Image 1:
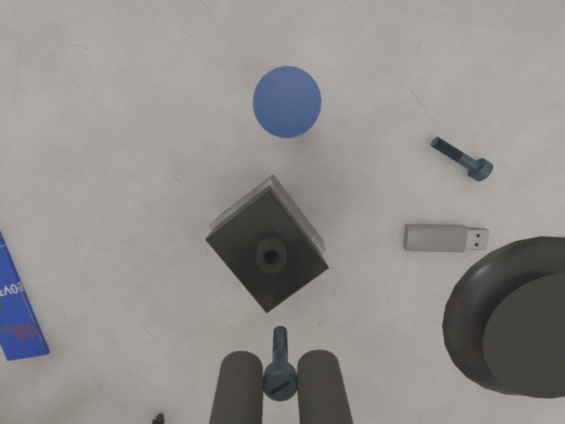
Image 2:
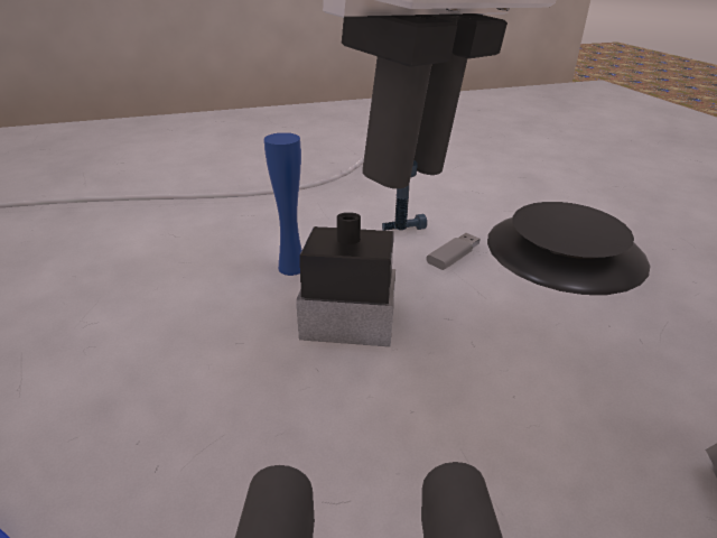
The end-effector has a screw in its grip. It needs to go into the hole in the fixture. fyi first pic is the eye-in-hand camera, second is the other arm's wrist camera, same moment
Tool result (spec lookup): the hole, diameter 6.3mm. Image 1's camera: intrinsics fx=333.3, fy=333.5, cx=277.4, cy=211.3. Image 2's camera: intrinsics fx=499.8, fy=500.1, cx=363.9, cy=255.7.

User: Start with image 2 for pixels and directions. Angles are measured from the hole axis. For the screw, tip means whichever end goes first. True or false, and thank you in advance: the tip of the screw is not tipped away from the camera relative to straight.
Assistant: False

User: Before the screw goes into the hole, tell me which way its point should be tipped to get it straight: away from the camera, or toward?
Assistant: Toward

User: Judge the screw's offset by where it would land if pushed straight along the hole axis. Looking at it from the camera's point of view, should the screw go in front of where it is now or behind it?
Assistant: behind

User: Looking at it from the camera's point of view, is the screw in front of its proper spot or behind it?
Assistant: front
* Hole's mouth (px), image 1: (271, 258)
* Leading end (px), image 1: (280, 331)
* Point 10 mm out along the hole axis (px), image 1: (271, 266)
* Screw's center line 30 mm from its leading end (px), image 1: (280, 382)
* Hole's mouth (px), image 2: (348, 216)
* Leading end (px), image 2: (400, 227)
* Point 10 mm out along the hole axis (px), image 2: (348, 198)
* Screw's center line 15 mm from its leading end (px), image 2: (402, 198)
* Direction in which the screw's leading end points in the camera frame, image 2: [-0.02, 0.88, 0.48]
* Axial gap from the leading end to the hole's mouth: 2.1 mm
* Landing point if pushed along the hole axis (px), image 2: (400, 231)
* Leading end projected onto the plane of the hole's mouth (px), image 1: (280, 329)

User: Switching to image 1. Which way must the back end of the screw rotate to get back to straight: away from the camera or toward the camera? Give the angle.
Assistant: Toward the camera, 1.7°

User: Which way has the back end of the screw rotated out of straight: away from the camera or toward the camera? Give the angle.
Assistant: Away from the camera, 1.7°
